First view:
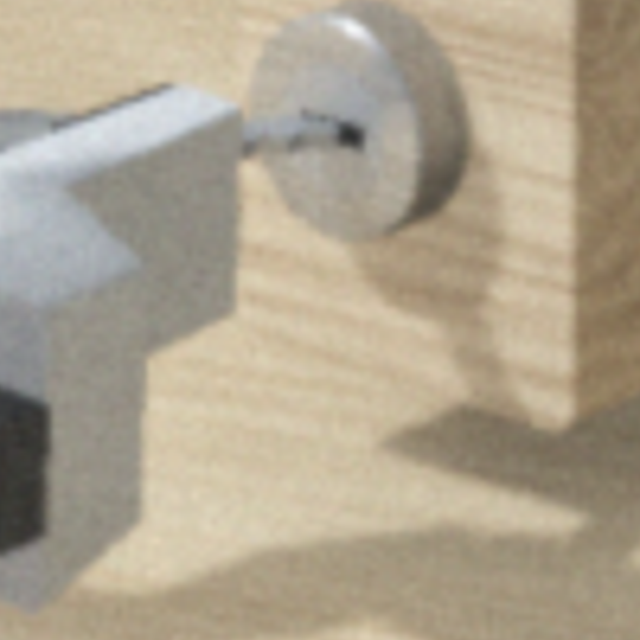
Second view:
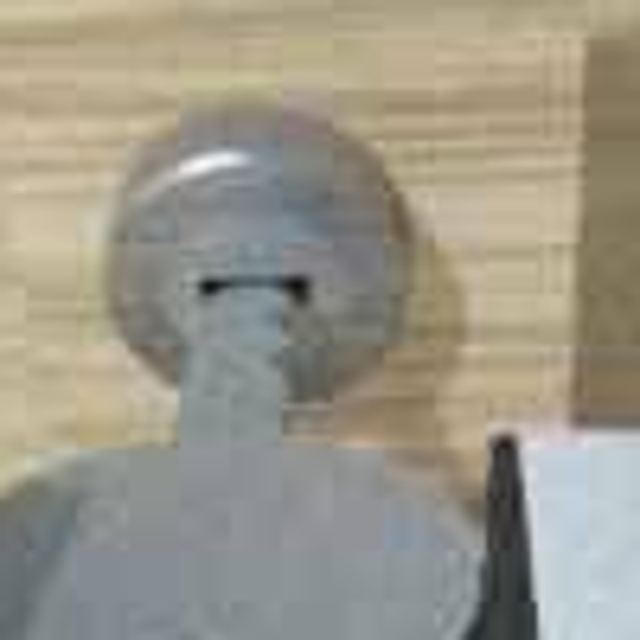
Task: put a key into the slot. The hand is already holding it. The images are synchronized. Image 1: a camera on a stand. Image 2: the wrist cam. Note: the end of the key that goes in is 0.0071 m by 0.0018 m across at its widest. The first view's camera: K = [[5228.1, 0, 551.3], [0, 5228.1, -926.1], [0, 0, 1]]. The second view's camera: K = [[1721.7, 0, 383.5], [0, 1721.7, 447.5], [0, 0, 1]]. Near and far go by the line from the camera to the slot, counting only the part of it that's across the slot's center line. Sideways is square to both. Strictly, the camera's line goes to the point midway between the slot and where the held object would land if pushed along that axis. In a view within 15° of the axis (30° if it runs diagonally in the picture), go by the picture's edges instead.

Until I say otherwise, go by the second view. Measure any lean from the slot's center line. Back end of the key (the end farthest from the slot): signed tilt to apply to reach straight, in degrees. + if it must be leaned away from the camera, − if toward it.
11.2°
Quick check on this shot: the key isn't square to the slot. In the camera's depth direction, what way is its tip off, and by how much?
Away from the camera, 11.2°
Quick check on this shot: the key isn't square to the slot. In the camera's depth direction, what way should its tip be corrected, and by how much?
Toward the camera, 11.2°
